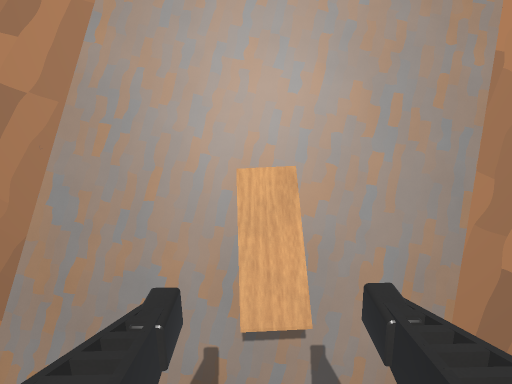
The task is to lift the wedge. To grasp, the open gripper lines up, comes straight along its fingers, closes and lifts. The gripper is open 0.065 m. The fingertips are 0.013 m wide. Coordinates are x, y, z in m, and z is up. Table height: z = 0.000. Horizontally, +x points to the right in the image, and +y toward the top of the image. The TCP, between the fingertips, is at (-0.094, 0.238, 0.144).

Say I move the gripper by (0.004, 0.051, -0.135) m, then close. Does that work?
Yes

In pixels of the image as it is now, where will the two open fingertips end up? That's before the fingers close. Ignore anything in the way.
(228, 197) and (311, 195)

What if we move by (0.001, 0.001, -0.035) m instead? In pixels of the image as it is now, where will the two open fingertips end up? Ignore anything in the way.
(200, 286) and (340, 283)

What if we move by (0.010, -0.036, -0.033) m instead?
(220, 369) and (364, 366)
